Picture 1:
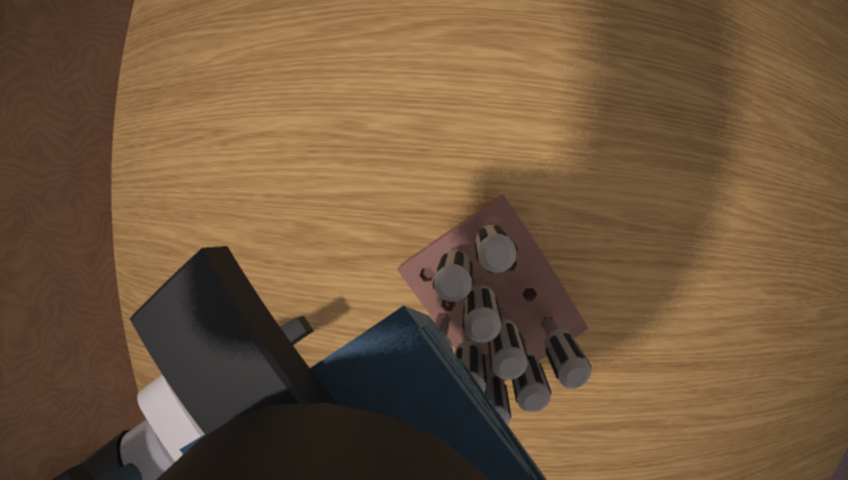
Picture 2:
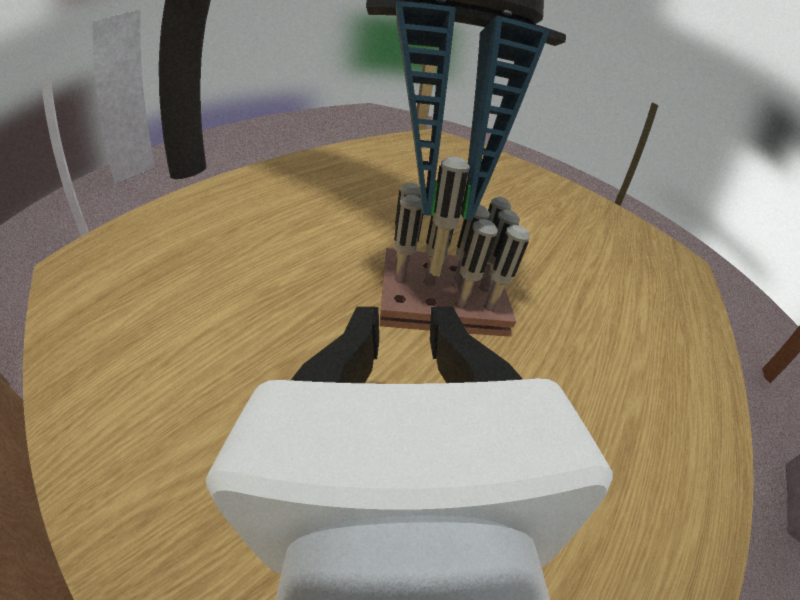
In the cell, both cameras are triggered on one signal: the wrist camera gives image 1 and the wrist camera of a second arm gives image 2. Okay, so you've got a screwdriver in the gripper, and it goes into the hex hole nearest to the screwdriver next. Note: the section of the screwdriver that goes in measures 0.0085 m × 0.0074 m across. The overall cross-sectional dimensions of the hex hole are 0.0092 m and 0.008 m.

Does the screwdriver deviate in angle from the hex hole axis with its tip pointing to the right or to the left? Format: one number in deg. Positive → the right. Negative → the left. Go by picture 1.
+2

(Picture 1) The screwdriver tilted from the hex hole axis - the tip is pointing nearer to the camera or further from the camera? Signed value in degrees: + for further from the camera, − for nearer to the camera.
+2
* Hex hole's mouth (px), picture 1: (448, 304)
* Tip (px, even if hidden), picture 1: (442, 319)
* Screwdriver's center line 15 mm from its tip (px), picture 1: (440, 328)
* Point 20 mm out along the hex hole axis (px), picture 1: (446, 316)
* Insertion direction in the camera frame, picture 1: [0.14, -0.16, 0.98]
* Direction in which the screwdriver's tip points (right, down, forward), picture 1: [0.16, -0.13, 0.98]
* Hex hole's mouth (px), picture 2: (431, 301)
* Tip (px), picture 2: (436, 273)
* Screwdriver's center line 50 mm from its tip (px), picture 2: (448, 206)
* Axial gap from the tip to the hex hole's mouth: 0.0268 m
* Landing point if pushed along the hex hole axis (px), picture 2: (429, 302)
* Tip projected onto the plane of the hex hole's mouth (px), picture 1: (445, 303)

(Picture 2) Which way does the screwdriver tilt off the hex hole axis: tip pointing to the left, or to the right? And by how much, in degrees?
Right, 2°
